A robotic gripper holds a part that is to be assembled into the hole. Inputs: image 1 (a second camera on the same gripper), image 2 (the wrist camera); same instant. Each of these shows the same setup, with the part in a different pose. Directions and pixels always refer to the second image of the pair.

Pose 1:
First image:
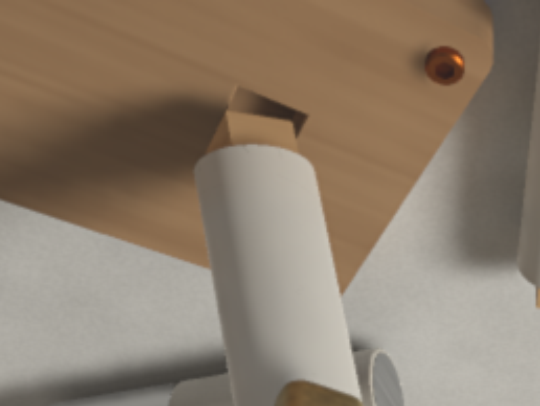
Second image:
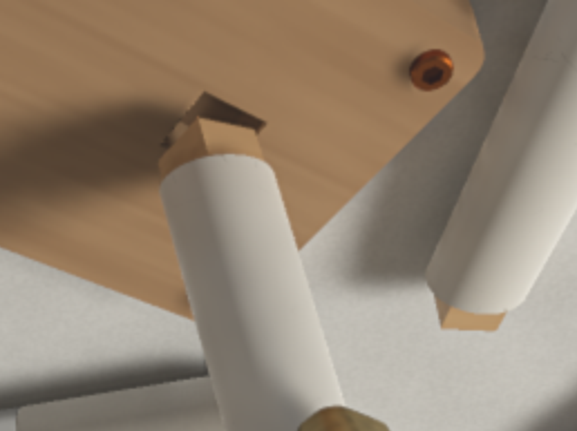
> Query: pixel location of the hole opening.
(213, 134)

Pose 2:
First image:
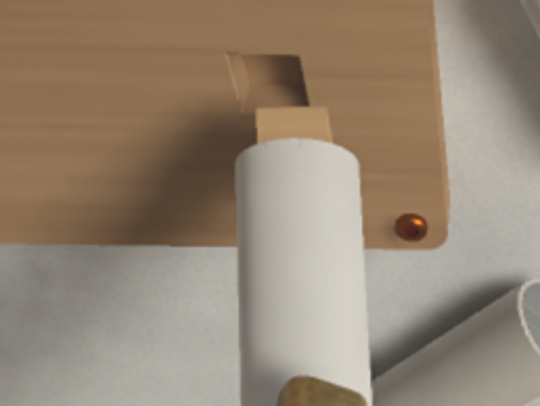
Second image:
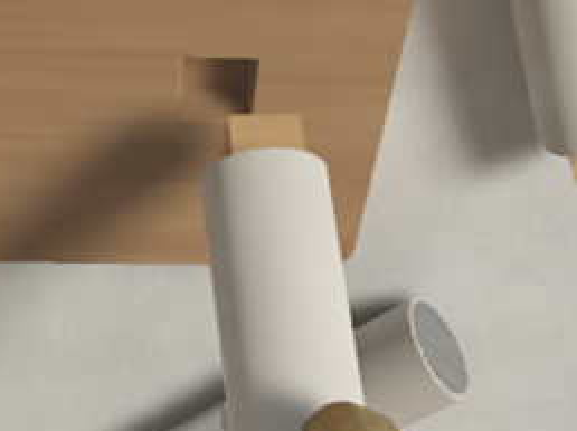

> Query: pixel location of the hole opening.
(217, 91)

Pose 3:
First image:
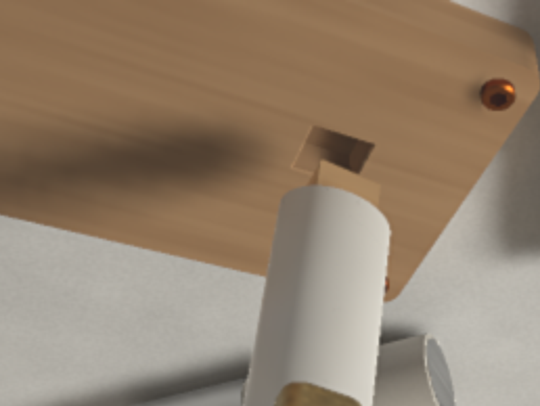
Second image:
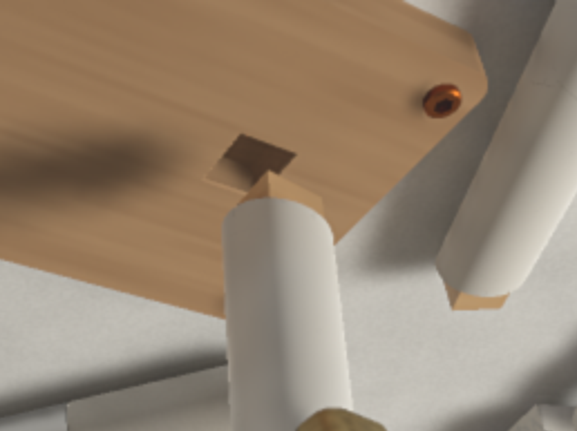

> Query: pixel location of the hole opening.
(249, 167)
